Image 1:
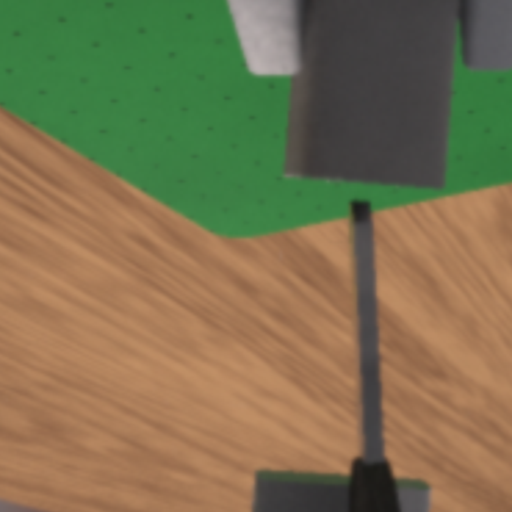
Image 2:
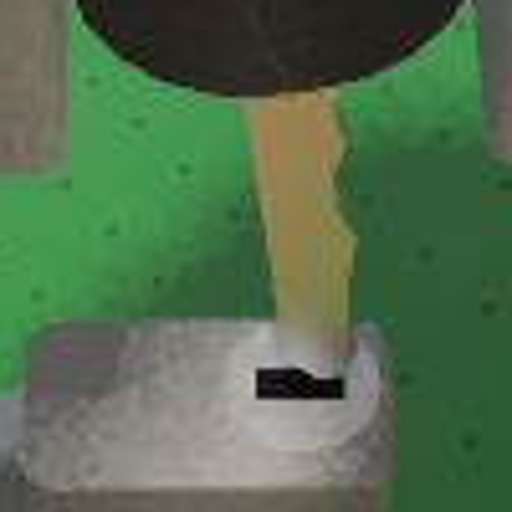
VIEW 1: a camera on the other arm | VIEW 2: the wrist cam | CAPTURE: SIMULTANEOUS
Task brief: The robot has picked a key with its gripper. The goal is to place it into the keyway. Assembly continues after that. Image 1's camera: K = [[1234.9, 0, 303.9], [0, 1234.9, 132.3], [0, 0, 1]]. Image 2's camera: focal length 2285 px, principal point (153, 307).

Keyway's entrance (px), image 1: (361, 182)
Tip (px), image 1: (359, 201)
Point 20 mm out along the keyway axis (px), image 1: (348, 342)
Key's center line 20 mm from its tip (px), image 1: (366, 361)
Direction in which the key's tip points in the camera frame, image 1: [-0.04, -0.99, 0.15]
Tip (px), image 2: (329, 365)
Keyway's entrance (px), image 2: (301, 384)
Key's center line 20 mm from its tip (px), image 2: (306, 192)
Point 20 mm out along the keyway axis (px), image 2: (312, 235)
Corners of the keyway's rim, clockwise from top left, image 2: (256, 368), (344, 368), (346, 399), (257, 400)
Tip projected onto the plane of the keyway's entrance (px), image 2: (328, 381)
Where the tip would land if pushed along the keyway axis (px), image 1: (360, 182)
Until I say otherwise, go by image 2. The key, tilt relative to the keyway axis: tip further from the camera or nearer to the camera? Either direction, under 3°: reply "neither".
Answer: Nearer
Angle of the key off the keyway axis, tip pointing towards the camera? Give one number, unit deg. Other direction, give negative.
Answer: +5
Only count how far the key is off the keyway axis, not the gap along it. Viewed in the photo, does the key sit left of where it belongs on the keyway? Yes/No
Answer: No
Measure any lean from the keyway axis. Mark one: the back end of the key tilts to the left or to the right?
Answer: left
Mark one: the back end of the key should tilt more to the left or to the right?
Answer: right
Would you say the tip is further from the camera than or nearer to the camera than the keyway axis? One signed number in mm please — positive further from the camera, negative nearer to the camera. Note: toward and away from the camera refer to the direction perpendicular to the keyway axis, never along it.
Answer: +0.4
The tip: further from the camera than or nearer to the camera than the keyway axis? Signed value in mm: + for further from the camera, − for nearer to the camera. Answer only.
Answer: +0.4
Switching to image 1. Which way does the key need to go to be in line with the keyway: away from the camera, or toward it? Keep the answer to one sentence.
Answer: It needs to go toward the camera.
